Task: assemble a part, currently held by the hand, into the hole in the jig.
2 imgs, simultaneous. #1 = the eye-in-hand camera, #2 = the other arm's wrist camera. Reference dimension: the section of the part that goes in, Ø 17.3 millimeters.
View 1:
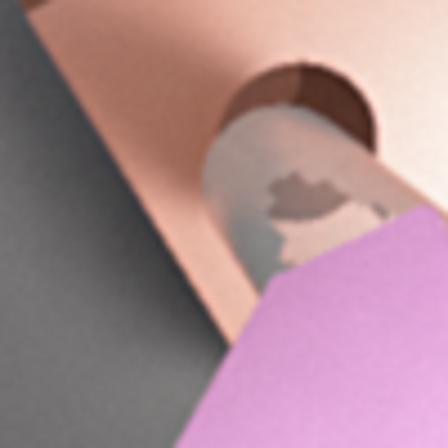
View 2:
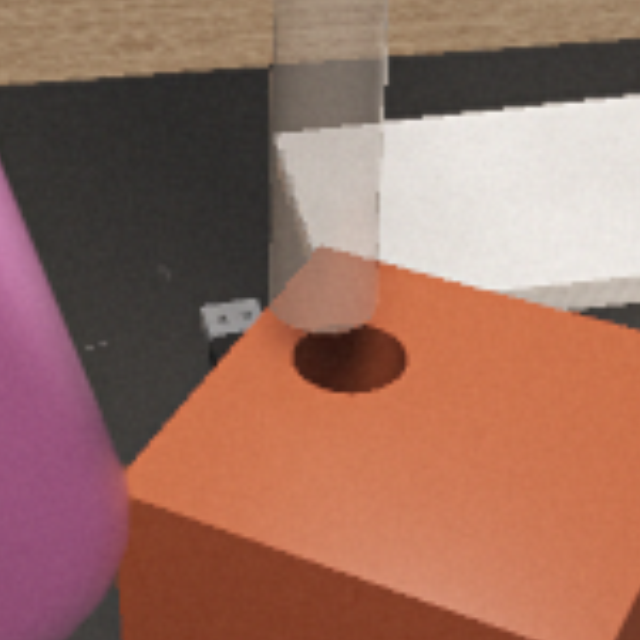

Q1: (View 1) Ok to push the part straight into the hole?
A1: Not yet. Tilt the part's rear end 2° right and 4° down in the image, pivoting on its tip. Move the part 4.2 mm right and 2.2 mm up in the image. Then guide it straight in.
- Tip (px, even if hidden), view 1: (279, 183)
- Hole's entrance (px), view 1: (299, 143)
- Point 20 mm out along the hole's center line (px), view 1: (342, 187)
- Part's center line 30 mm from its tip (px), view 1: (335, 244)
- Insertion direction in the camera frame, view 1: [-0.33, -0.30, 0.90]
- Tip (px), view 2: (322, 308)
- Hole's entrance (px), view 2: (349, 357)
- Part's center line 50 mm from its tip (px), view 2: (329, 26)
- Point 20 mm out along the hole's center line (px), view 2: (348, 255)
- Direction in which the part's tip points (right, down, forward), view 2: [0.03, 0.91, 0.42]
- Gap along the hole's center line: 8.3 mm
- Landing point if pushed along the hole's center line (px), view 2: (323, 350)
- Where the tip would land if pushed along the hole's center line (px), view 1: (263, 165)

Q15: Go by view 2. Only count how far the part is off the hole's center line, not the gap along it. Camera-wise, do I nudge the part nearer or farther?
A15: nearer

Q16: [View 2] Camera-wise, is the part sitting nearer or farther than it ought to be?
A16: farther
